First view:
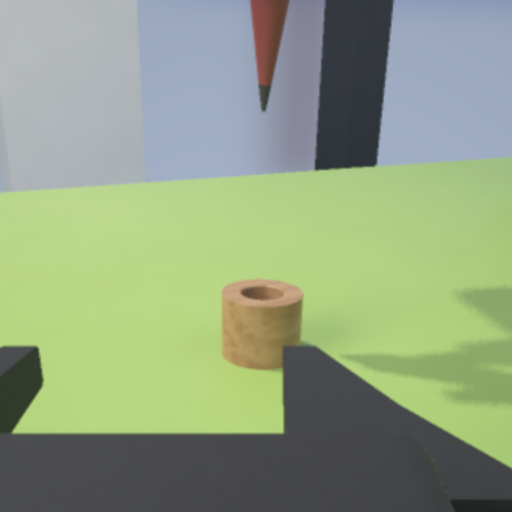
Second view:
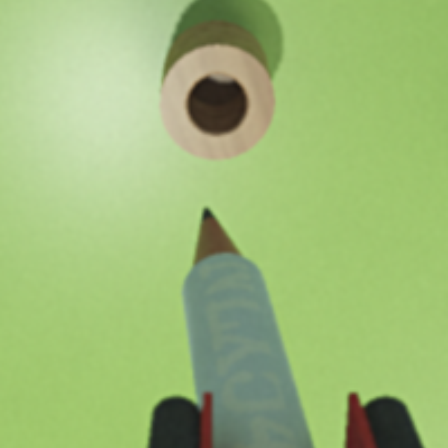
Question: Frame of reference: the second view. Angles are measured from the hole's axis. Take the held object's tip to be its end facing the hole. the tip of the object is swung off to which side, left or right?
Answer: left
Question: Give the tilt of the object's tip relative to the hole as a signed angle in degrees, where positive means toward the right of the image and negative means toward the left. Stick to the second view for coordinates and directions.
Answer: -5°
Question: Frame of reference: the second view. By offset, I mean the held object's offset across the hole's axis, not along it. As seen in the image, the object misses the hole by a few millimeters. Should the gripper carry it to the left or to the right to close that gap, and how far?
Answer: To the right, 3.5 mm
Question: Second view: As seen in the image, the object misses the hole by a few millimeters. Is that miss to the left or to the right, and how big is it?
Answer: To the left, 3.5 mm
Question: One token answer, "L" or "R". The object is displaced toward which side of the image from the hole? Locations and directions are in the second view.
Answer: L
